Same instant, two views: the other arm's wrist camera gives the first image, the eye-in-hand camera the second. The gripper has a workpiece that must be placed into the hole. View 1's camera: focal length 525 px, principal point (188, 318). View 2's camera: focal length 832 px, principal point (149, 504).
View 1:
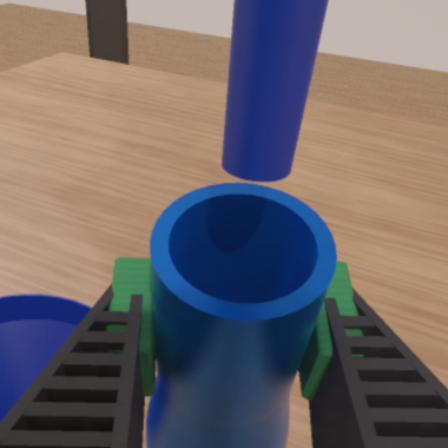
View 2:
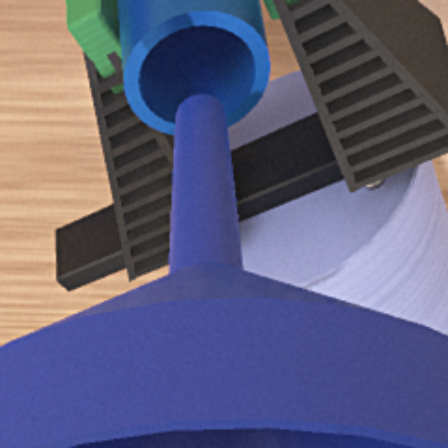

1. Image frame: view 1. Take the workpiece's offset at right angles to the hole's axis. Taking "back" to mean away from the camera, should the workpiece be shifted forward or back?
forward

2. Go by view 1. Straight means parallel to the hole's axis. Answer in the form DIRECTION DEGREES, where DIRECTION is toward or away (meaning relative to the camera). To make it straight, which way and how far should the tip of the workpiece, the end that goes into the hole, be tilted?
away 14

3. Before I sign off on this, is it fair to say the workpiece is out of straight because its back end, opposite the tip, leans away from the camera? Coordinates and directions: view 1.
Yes

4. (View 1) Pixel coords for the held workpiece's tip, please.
(256, 166)

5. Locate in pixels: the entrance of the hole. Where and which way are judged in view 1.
(242, 244)

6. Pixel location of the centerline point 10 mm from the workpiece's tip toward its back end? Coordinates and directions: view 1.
(270, 66)

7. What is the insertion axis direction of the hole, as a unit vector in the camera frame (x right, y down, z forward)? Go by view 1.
[-0.02, 0.58, 0.81]

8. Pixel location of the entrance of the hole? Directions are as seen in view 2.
(197, 78)

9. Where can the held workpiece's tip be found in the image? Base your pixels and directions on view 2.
(200, 119)

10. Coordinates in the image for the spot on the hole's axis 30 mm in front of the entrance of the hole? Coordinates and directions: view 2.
(216, 235)

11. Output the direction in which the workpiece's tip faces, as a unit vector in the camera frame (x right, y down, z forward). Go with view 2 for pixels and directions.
[0.02, -0.81, 0.58]

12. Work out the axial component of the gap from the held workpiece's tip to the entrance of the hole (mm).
10.1

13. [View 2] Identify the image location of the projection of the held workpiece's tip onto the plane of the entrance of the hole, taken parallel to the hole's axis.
(194, 69)

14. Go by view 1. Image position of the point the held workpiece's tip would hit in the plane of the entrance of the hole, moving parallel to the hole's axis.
(246, 233)
